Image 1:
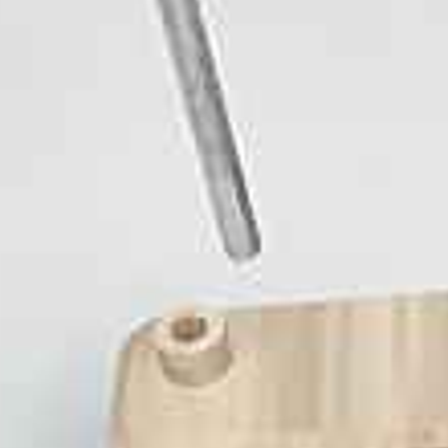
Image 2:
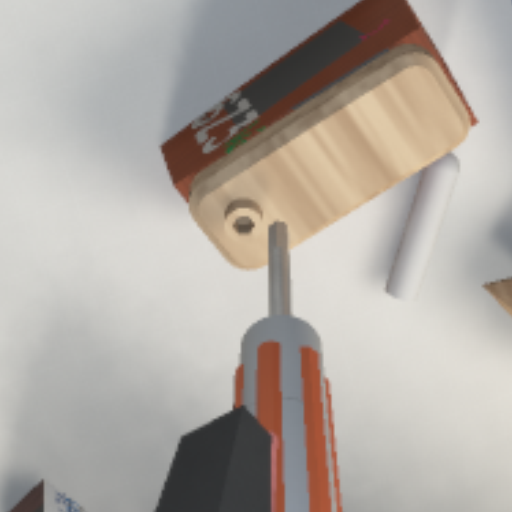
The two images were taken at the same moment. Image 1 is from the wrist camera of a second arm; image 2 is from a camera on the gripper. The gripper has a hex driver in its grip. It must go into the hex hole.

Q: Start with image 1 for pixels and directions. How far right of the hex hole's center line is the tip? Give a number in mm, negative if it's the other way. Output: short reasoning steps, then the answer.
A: Tip at (244, 252), hex hole at (189, 329)
Gap along the axis ≈ 9.0 mm
Pushed straight in, it lands at (261, 325)
Its miss has a component of 70.7 px right
Scale that way ≈ 10.62 px/mm
Offset = 70.7 / 10.62 = 6.7 mm
Final answer: 6.7
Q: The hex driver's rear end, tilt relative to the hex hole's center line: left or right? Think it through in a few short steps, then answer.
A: Tip at (244, 252)
20 mm back along its center line: (197, 77)
If it were straight, that would be at (204, 79)
The difference has a component of 6.1 px left
At about 11.49 px/mm, that's 6.1 / 11.49 = 0.5 mm
Its rear end leans asin(0.5 / 20) = 1° that way, so its tip points right
Final answer: left
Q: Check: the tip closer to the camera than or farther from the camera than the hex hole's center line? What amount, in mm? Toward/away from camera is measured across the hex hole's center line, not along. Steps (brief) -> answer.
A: Image 1: tip at (244, 252), hex hole at (189, 329)
Image 2: tip at (278, 228), hex hole at (243, 225)
Let g be the gap along the axis, d the offset away from image 1's camera, and s the offset to the right in image 1
s ≈ 6.7 mm
In image 1 it looks 5.5 mm out along the axis: 0.75 g + 0.66 d - 0.01 s = 5.5
In image 2 it looks 0.7 mm out along the axis: 0.44 g - 0.62 d - 0.65 s = 0.7
Solving: g = 9.0 mm, d = -1.8 mm
Final answer: closer, 1.8 mm
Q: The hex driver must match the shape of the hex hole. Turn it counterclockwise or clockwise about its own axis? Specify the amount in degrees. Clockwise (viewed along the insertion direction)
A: Unclear from this view: somewhere between 7° clockwise and 28° counterclockwise. I'd look again from closer, or from another side.
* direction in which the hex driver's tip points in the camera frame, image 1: [0.21, 0.82, 0.53]
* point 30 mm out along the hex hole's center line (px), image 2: (246, 311)
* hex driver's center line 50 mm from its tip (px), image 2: (282, 403)
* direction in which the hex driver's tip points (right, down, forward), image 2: [-0.10, -0.49, 0.87]
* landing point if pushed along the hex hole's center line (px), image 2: (276, 206)
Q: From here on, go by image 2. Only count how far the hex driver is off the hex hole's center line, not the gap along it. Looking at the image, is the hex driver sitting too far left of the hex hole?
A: No
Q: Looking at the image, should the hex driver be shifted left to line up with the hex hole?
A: Yes
